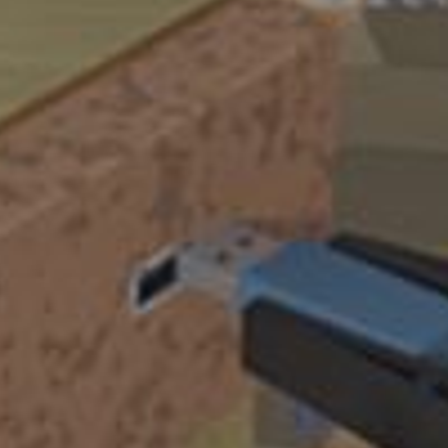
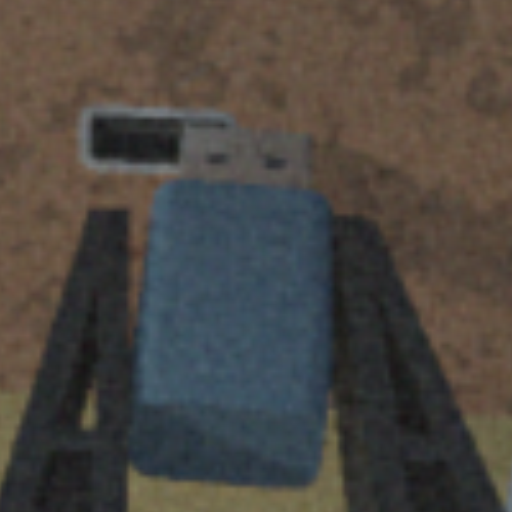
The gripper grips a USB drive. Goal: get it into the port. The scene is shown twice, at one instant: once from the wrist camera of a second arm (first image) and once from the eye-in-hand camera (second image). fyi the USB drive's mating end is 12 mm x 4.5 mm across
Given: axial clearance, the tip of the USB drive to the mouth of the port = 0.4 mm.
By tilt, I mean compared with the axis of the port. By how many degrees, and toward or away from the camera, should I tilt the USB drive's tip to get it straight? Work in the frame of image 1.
3 degrees, toward the camera.
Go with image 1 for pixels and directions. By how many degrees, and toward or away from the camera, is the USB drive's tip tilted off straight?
3 degrees, away from the camera.
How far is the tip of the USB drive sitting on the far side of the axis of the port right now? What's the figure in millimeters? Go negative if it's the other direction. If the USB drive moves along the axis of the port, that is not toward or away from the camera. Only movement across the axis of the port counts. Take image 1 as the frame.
6.6
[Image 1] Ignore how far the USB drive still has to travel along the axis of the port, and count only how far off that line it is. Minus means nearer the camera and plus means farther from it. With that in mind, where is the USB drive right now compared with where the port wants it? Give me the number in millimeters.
+6.6 mm
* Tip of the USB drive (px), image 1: (203,250)
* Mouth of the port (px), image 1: (164,274)
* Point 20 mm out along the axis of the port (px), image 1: (280,324)
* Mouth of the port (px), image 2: (157,140)
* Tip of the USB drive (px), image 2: (246,147)
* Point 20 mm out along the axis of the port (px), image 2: (150,269)
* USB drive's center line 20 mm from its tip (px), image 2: (237,274)
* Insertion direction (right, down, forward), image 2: [0.02, -0.59, 0.81]
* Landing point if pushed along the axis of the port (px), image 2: (246,145)
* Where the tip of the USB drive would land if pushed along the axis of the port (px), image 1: (201,249)
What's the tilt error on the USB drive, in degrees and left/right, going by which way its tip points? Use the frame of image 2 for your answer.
3° right
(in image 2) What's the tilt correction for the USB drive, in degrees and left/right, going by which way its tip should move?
3° left
